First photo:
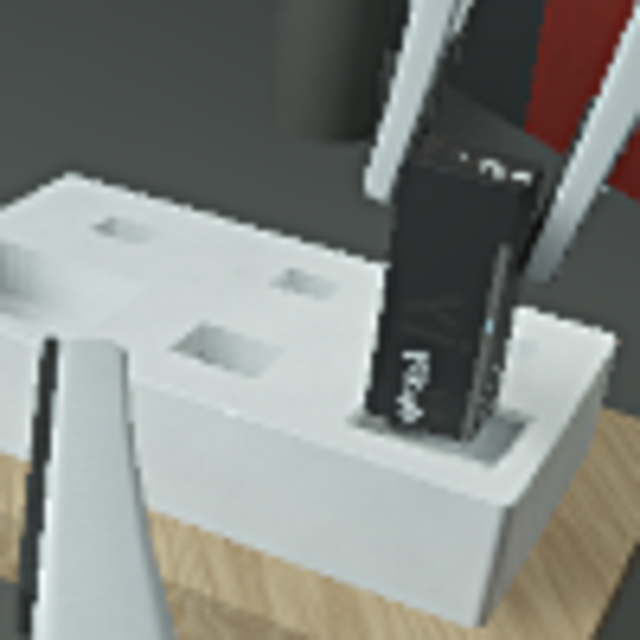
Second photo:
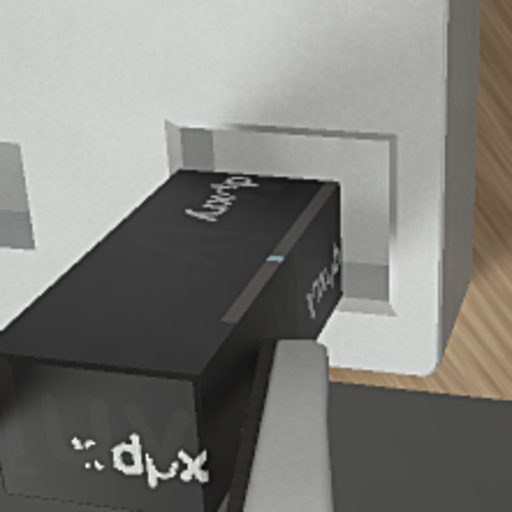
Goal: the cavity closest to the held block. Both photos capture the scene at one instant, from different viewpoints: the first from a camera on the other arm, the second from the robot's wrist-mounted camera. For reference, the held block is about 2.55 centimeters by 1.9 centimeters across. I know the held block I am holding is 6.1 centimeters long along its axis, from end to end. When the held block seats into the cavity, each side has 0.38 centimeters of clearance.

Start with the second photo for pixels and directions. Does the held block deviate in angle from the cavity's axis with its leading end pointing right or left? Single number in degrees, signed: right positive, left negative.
0
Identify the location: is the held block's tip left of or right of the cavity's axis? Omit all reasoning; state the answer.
left
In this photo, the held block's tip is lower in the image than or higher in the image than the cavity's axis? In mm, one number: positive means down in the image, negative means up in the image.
+1.6
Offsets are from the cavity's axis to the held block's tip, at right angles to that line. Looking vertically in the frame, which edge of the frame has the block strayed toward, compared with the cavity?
The bottom edge
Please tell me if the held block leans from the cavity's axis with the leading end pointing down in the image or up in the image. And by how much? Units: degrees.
0°
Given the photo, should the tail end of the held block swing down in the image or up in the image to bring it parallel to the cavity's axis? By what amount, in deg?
0°
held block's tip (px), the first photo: (429, 412)
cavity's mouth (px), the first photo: (442, 419)
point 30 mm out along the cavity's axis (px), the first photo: (465, 300)
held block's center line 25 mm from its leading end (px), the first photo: (448, 312)
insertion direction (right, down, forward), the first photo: [-0.07, 0.89, 0.45]
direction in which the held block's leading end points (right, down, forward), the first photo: [-0.07, 0.89, 0.45]
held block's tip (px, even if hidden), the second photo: (262, 231)
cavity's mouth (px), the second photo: (282, 219)
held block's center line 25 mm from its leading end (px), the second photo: (206, 301)
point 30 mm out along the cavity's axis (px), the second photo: (217, 303)
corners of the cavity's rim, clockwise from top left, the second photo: (175, 130), (386, 145), (386, 306), (189, 287)
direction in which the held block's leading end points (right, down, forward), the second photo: [0.21, -0.45, 0.87]
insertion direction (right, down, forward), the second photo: [0.21, -0.45, 0.87]
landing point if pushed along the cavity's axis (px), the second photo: (265, 227)
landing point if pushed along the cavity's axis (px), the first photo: (428, 419)
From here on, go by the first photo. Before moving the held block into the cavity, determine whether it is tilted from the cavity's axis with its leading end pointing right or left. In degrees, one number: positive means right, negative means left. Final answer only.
0
